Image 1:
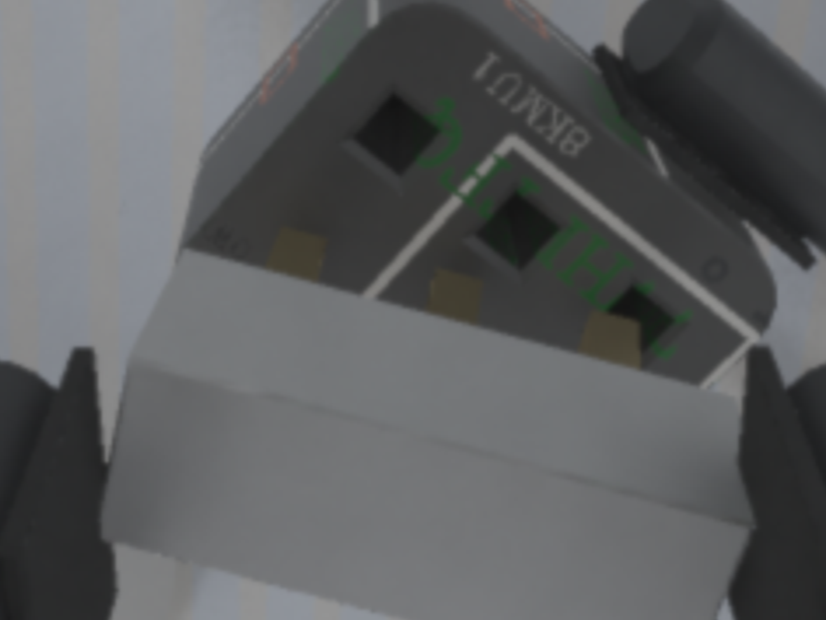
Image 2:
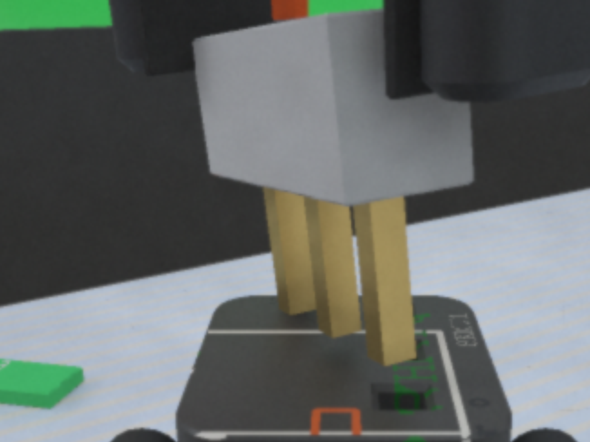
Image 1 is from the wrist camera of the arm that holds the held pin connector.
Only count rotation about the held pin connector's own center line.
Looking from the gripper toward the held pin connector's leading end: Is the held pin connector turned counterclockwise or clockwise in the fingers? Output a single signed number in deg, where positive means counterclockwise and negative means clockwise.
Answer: -14.5

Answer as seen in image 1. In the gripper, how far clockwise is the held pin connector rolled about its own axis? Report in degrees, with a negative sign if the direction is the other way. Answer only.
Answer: 14.5
